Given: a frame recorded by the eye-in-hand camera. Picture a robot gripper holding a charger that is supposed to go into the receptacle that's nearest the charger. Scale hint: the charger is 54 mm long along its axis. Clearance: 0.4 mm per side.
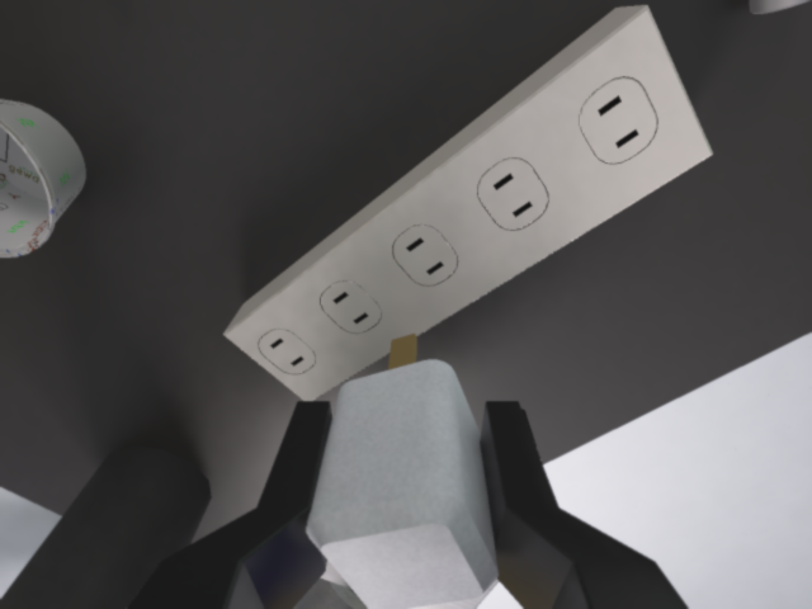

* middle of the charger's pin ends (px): (412,356)
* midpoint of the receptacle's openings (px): (425,256)
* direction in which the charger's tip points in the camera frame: [0.03, -0.52, 0.85]
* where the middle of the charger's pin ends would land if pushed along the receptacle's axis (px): (419,248)
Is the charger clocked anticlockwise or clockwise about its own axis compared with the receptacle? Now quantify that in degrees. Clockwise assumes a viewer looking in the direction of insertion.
18° clockwise
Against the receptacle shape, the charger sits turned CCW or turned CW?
CW
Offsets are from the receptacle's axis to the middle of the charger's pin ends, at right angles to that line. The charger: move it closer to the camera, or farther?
Farther
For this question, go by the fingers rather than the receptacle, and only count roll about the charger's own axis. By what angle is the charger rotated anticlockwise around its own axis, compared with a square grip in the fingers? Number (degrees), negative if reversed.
21
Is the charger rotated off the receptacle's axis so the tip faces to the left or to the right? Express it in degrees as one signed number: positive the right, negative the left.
-1
